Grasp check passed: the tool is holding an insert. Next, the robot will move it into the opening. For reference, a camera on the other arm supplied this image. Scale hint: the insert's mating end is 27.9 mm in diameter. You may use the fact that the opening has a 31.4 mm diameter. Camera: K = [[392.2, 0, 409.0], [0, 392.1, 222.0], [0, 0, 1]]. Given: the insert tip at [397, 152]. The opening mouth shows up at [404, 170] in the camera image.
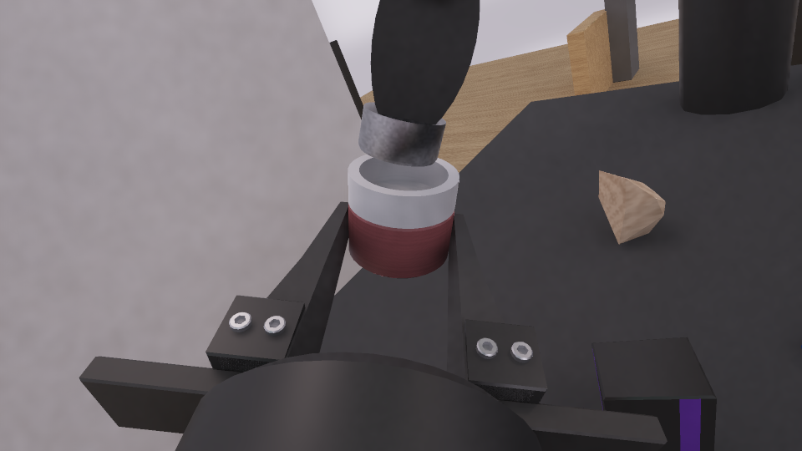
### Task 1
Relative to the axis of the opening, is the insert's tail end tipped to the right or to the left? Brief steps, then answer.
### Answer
Tip at [397, 152]
30 mm back along its center line: [415, 61]
If it were straight, that would be at [402, 60]
The difference has a component of 12.9 px to the right
At about 3.21 px/mm, that's 12.9 / 3.21 = 4.0 mm
Its tail end leans asin(4.0 / 30) = 8° that way, so its tip points to the left
=> Right
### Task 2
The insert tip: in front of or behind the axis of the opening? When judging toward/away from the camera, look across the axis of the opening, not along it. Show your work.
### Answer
Tip at [397, 152], opening at [404, 170]
Gap along the axis ≈ 5.8 mm
Pushed straight in, it lands at [396, 168]
Its miss has a component of 1.9 px away from the viewer
Scale that way ≈ 1.13 px/mm
Offset = 1.9 / 1.13 = 1.7 mm
=> Behind
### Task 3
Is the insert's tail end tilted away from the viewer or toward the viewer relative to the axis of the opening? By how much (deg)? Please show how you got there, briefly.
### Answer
If it were straight, the insert would be seen about 69° from end-on
It's seen about 74° from end-on
Its tail end leans 74 - 69 = 5° away from the viewer, so its tip points toward the viewer
=> 5 degrees away
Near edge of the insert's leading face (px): [396, 164]
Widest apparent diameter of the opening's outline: 89 px
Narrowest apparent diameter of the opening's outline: 36 px
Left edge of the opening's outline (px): [359, 167]
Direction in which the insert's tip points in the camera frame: [-0.20, 0.88, 0.42]
